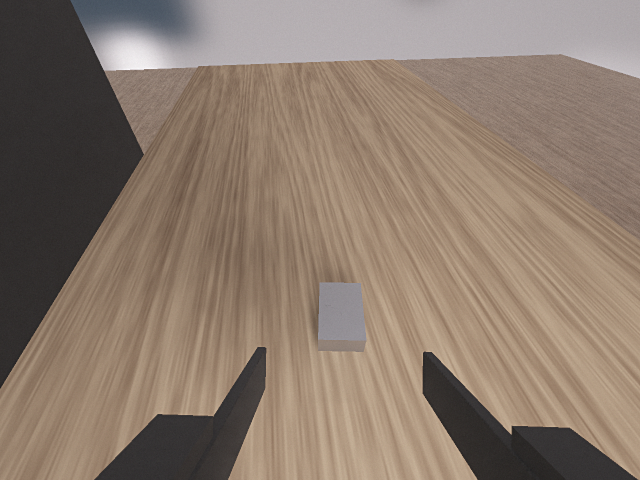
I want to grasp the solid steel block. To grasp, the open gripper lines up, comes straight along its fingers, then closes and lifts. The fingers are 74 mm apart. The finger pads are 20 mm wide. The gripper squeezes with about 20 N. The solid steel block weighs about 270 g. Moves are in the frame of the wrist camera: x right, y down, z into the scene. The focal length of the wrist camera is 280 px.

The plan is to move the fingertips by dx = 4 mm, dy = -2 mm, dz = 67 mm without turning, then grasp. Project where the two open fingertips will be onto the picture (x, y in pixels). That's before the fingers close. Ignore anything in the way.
[289, 321] and [393, 324]

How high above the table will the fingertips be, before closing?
31 mm

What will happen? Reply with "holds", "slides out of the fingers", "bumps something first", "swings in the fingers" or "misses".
misses
